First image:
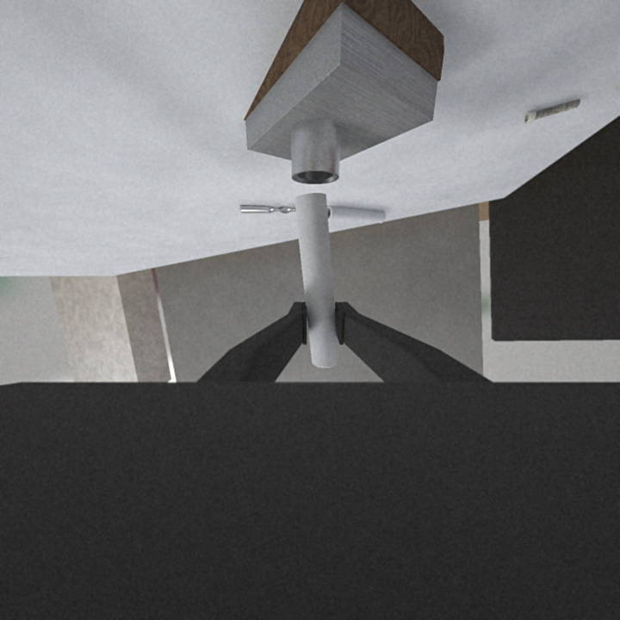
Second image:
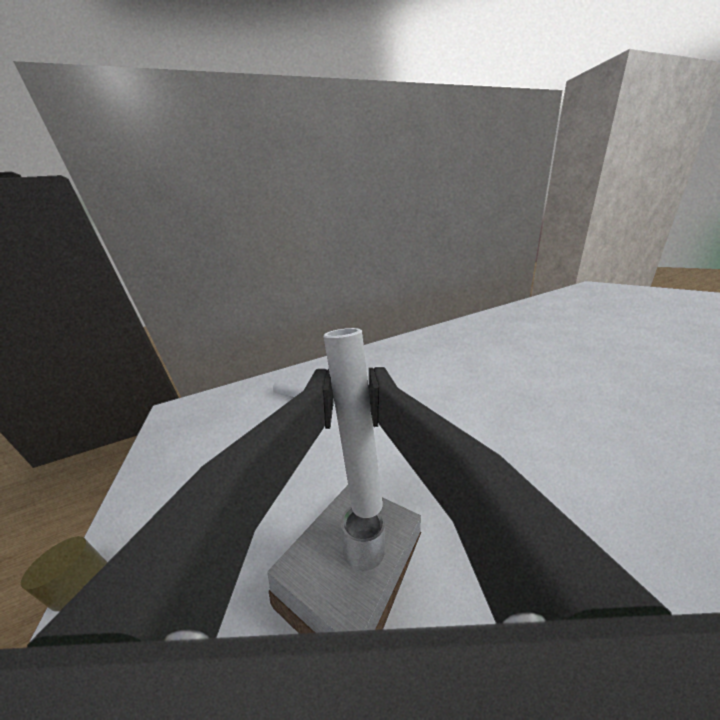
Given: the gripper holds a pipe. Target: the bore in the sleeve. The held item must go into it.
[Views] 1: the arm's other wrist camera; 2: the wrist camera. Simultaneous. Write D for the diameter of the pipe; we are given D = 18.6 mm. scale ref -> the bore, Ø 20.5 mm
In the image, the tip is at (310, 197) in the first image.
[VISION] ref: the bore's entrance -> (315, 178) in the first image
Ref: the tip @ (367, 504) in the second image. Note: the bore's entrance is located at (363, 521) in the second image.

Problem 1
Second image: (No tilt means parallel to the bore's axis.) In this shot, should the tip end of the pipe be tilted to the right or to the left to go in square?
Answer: It should be tilted to the left.

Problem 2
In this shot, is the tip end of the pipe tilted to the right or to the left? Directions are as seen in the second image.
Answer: It's tilted to the right.

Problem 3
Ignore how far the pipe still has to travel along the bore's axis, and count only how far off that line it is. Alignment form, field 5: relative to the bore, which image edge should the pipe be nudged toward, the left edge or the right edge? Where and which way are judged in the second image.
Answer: Left edge

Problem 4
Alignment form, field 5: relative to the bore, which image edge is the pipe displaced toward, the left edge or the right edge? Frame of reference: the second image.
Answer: Right edge

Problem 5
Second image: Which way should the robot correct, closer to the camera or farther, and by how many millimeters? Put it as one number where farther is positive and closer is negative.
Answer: -3 mm

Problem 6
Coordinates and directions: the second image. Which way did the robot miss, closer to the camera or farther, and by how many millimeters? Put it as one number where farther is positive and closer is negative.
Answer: +3 mm

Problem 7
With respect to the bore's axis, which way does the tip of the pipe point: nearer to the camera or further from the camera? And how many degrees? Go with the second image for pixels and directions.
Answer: Further, 1 degree

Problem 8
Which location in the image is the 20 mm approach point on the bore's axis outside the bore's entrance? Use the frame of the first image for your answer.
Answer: (314, 216)

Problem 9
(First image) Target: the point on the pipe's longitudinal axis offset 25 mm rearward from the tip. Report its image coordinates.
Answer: (314, 241)

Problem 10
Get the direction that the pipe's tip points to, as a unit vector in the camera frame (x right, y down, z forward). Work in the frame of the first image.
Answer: [-0.10, -0.96, -0.25]

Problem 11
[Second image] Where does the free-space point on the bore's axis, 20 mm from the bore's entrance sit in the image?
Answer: (362, 493)

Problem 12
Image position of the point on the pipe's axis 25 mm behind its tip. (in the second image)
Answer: (362, 470)

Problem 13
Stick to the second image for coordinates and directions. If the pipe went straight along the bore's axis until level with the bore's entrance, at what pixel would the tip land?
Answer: (367, 516)

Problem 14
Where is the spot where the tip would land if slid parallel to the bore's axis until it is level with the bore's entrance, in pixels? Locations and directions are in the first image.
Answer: (310, 179)
